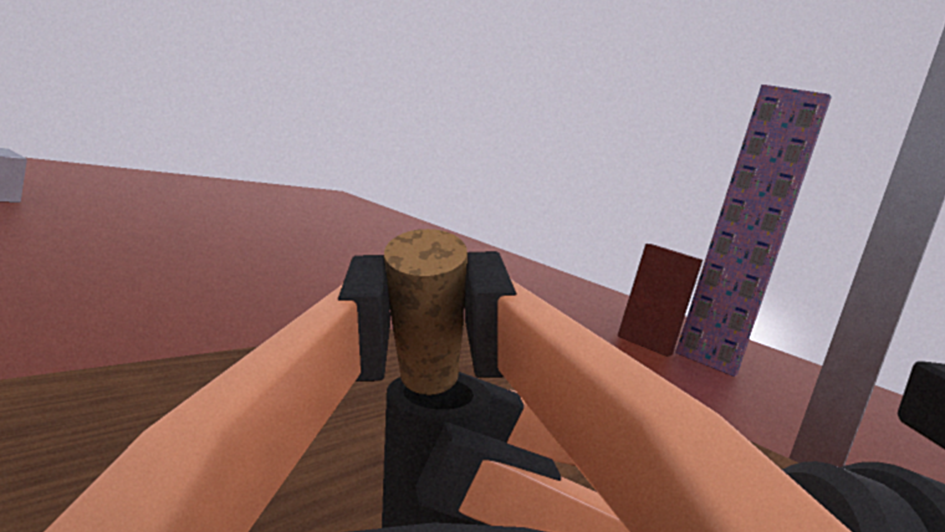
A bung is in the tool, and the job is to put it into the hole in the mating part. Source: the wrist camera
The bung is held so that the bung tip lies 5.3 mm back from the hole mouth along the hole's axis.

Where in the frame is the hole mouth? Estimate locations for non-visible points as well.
[438, 392]
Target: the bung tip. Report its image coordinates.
[429, 373]
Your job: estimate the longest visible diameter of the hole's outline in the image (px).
70 px
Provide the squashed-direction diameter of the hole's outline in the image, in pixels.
32 px
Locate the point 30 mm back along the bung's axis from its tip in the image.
[426, 278]
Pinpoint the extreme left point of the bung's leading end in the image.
[400, 372]
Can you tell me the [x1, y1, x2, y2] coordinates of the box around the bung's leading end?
[400, 353, 458, 394]
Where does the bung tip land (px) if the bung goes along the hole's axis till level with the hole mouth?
[428, 392]
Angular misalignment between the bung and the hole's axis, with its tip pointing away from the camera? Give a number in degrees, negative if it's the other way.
20.0
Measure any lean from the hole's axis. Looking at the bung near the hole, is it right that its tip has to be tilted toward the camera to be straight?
Yes
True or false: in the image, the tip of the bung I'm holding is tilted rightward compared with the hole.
True
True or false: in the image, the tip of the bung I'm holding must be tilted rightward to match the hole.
False
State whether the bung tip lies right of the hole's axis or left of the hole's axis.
Left
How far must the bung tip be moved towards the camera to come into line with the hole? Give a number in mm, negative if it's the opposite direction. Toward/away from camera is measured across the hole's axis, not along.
0.0
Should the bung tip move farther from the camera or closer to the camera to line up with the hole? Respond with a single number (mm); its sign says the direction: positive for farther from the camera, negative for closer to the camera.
0.0
